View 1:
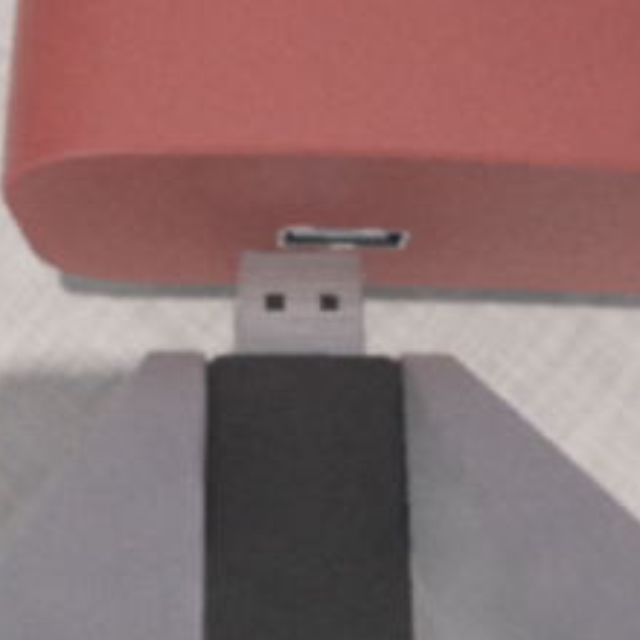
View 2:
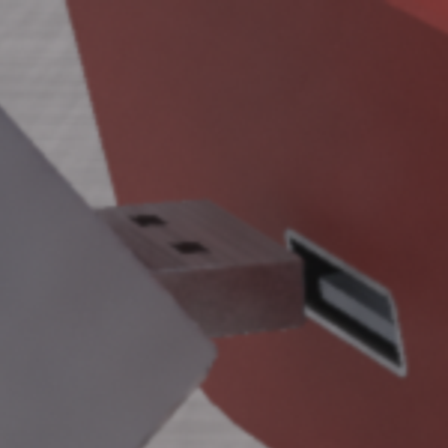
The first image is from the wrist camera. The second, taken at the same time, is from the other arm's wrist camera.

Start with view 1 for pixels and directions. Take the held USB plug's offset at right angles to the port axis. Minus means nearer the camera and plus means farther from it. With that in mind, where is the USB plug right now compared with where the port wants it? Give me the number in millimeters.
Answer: -2 mm
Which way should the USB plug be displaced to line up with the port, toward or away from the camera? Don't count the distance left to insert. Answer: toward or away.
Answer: away
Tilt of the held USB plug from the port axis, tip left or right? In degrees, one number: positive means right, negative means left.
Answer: -1
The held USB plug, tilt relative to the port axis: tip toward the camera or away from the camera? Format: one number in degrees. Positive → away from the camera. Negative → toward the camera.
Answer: +9
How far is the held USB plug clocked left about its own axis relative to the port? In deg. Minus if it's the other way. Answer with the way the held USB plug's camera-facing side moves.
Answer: 0
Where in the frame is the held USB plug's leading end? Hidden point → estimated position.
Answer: (299, 260)
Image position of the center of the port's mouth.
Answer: (342, 239)
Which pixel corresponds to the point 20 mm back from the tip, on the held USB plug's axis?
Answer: (303, 451)
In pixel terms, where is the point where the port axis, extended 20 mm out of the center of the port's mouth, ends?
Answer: (346, 430)
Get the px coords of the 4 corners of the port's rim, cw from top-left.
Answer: (285, 230), (404, 232), (397, 247), (282, 245)
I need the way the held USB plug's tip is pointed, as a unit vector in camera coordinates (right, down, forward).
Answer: [0.01, -0.95, 0.30]
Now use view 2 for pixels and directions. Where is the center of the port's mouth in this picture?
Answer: (345, 302)
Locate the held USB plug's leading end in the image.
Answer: (257, 262)
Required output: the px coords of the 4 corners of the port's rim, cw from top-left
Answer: (289, 235), (390, 298), (403, 370), (303, 305)
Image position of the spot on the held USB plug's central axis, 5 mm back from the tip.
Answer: (182, 269)
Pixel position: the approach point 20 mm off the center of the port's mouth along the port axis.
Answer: (41, 390)
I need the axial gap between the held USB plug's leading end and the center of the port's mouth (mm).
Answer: 3 mm
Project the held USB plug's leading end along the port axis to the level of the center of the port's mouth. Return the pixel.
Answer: (301, 250)
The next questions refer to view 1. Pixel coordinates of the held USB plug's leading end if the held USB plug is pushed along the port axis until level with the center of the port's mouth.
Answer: (298, 232)
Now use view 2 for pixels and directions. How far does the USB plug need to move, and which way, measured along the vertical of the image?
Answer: 4 mm toward the bottom
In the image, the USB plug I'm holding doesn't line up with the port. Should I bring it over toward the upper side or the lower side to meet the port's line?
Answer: lower
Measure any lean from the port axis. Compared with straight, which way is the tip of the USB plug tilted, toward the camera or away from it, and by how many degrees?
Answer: Away from the camera, 4°
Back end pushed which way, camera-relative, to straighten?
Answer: Away from the camera.
